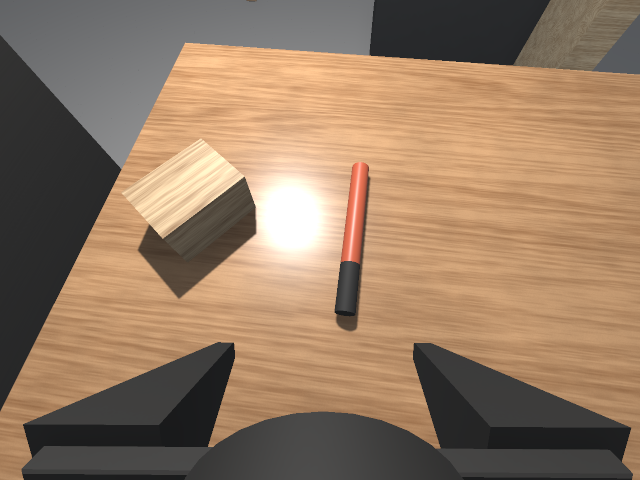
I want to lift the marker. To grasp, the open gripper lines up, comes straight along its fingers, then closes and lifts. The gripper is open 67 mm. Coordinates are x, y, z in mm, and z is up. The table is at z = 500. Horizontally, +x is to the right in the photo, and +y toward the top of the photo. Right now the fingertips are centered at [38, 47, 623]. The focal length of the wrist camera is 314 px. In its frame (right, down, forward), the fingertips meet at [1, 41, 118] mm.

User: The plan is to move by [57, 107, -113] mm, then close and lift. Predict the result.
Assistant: A finger hits the marker on the way in.

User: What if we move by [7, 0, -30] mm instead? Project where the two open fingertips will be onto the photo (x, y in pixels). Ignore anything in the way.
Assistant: [266, 357] and [411, 358]

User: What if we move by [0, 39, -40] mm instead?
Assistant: [261, 283] and [385, 283]

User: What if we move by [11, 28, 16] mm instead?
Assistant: [262, 265] and [444, 265]

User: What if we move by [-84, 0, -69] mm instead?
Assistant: [119, 364] and [235, 365]

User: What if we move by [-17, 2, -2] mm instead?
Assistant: [193, 344] and [367, 345]

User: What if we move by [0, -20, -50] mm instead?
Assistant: [255, 404] and [392, 405]

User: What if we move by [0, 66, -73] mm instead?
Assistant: [273, 260] and [372, 260]

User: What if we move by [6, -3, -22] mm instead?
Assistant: [260, 362] and [414, 362]
